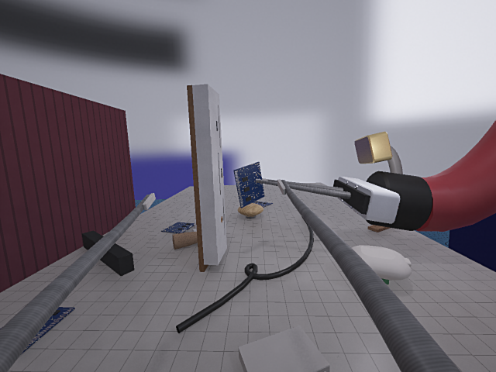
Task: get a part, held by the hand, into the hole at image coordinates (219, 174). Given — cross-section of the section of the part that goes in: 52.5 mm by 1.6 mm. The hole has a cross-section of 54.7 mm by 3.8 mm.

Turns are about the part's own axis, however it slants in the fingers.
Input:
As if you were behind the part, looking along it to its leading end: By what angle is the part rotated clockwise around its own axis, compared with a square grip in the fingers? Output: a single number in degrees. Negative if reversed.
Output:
-10

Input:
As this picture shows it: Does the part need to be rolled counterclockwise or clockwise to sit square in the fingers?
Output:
counterclockwise
